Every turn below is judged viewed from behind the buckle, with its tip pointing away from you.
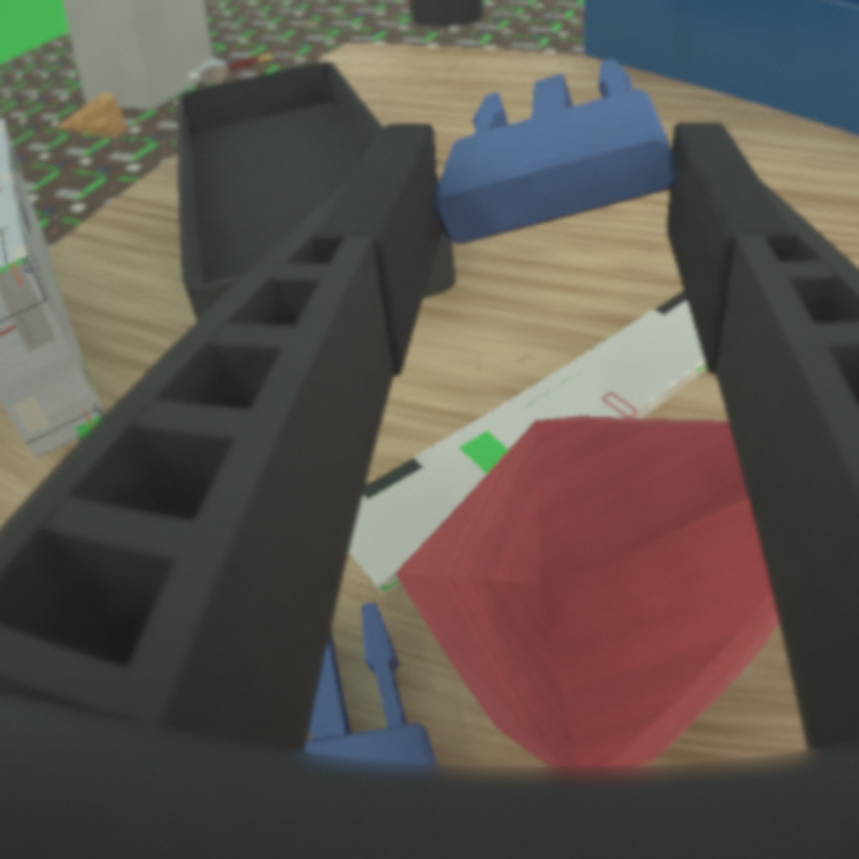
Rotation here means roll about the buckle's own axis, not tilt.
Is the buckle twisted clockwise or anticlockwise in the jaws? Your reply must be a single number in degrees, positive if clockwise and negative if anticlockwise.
-16
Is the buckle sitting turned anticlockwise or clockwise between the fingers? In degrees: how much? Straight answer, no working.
16 degrees anticlockwise
